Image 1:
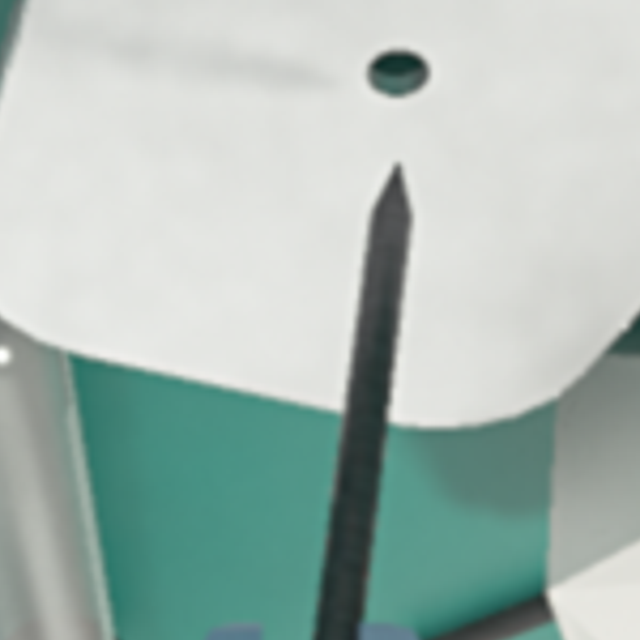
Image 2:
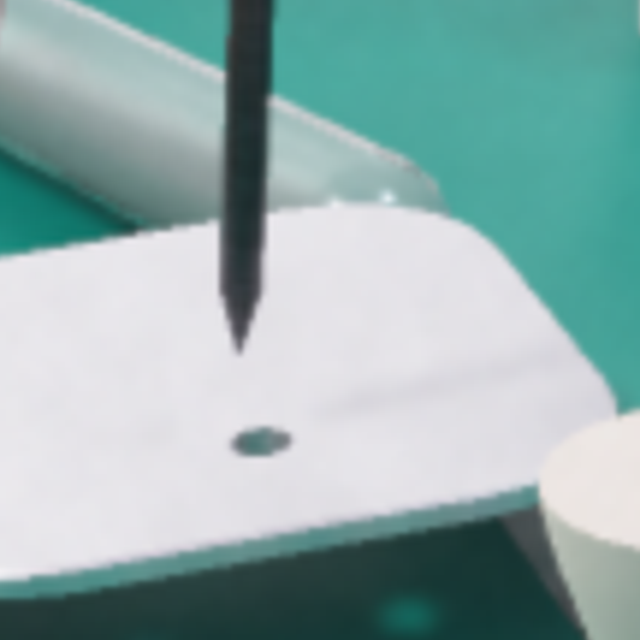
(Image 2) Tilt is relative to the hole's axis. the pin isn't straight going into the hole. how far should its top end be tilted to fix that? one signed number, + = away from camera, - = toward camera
-3°
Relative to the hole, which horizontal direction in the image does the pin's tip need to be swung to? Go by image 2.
Right
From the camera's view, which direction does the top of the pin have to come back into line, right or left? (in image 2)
Left
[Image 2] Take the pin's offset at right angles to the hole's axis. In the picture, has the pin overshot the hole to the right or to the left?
It has overshot to the left.
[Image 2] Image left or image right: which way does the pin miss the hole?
Image left
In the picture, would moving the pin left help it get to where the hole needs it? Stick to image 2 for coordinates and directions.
No
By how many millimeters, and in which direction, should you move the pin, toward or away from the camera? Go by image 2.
1.9 mm toward the camera
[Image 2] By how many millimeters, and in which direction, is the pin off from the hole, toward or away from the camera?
1.9 mm away from the camera
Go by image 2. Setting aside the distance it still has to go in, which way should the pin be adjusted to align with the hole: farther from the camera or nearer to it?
Nearer
